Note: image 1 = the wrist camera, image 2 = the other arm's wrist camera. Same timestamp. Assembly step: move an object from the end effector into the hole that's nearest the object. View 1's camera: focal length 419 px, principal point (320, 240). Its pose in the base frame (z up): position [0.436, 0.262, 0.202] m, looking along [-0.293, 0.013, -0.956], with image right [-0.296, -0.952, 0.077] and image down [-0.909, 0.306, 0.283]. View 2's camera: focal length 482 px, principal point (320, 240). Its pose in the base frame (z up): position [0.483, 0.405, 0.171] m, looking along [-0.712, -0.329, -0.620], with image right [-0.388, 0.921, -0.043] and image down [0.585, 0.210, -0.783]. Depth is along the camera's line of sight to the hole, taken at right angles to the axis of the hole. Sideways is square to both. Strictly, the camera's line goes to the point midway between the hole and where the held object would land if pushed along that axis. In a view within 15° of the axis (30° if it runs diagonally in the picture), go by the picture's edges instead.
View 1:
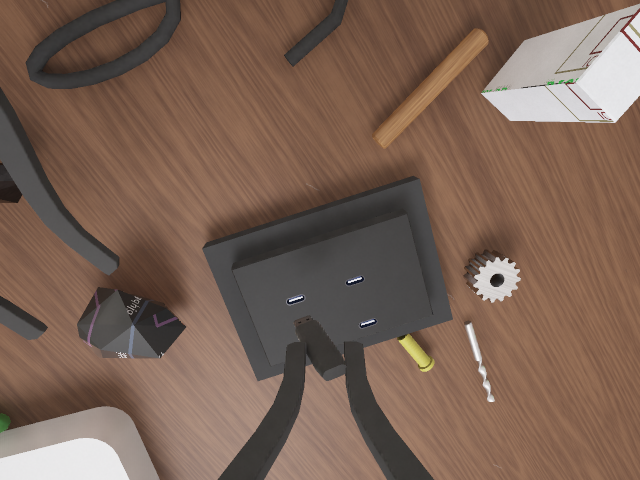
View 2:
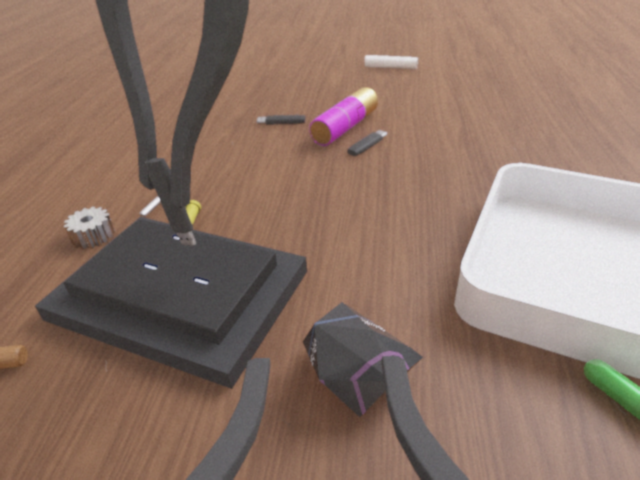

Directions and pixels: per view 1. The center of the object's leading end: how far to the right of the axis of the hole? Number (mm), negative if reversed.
+2.3

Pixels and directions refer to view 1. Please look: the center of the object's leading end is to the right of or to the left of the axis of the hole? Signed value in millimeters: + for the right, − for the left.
+2.3

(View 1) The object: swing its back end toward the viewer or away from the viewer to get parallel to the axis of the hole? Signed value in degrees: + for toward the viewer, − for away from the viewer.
+2

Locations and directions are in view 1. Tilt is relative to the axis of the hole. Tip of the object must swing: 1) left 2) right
2

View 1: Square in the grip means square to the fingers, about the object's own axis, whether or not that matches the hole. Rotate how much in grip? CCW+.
-11°
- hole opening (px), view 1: (295, 299)
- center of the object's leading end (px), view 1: (302, 319)
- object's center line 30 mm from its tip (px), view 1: (325, 357)
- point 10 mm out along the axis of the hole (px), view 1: (296, 309)
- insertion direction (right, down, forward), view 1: [-0.08, -0.28, 0.96]
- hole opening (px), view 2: (201, 280)
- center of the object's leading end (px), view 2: (188, 244)
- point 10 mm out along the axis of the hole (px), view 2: (196, 264)
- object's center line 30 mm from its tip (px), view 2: (163, 181)
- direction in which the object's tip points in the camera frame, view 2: [0.22, 0.86, 0.46]
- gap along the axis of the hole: 20.5 mm
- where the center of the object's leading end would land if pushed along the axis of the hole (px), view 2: (198, 278)
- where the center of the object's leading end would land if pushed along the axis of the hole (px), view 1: (300, 299)
